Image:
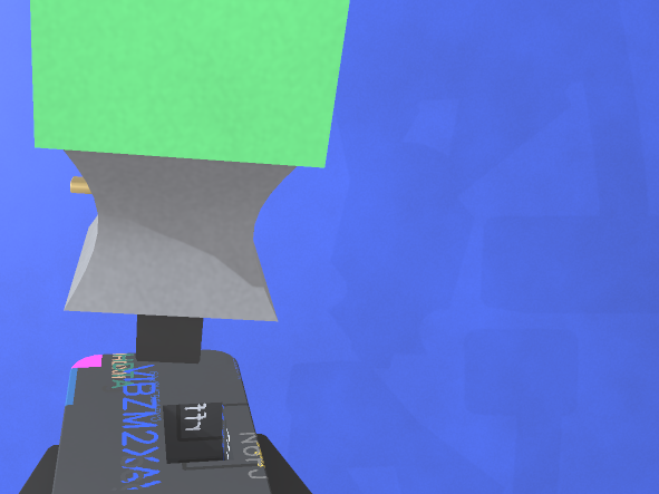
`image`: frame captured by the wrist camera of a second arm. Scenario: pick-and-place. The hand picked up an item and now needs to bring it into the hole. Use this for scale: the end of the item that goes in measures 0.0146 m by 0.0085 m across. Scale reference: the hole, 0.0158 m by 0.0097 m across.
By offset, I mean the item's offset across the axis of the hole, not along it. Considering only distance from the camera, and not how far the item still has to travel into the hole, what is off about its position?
It is too close to the camera

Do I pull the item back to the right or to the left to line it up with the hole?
right

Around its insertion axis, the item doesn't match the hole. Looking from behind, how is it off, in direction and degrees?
Clockwise by 2°

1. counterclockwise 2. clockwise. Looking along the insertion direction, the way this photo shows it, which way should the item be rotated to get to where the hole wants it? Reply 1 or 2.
1

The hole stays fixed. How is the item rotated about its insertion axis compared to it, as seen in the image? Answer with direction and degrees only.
clockwise 2 degrees

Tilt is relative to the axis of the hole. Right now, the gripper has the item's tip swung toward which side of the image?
Left
